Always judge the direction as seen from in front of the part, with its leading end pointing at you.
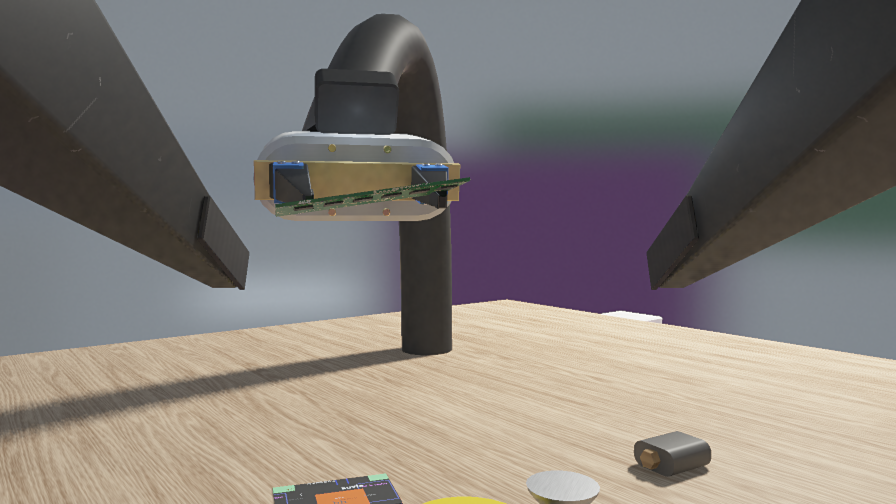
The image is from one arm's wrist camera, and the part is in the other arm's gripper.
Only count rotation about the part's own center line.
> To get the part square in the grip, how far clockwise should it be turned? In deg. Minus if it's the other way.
8
